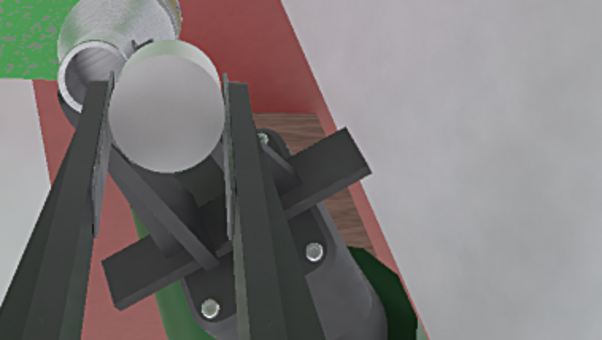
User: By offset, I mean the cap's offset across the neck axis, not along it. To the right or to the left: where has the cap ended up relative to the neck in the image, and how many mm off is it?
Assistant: To the right, 16 mm
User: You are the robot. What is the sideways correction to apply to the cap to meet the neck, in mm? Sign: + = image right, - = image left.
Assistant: -16 mm
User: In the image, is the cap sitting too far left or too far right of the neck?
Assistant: Right
